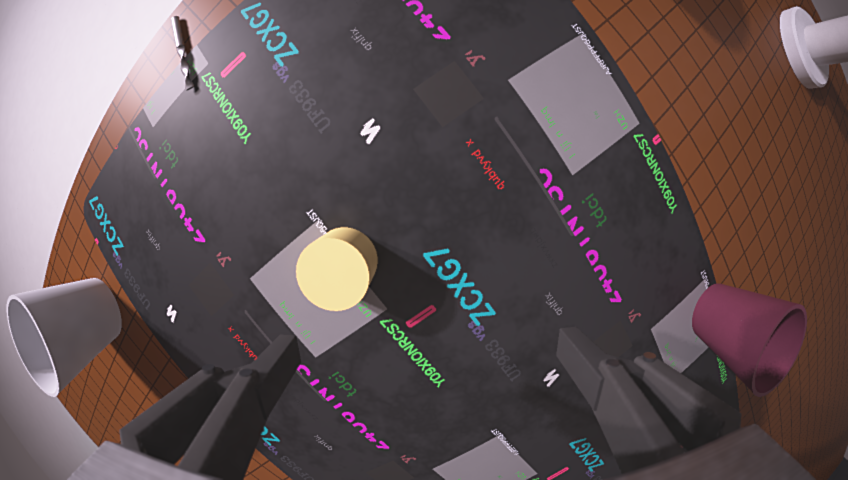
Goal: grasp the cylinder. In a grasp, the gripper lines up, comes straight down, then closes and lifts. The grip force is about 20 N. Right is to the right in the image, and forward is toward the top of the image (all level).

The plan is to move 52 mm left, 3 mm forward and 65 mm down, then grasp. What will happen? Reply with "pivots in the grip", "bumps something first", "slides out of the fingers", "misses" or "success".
success

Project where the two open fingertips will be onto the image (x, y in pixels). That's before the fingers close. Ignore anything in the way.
(254, 286) and (427, 285)

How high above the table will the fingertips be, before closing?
22 mm

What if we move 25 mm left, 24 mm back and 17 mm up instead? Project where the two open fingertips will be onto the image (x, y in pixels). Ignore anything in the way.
(240, 412) and (500, 421)

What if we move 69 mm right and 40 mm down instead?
(462, 313) and (642, 299)

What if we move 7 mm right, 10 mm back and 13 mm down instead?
(325, 356) and (559, 347)

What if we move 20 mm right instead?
(345, 352) and (599, 338)
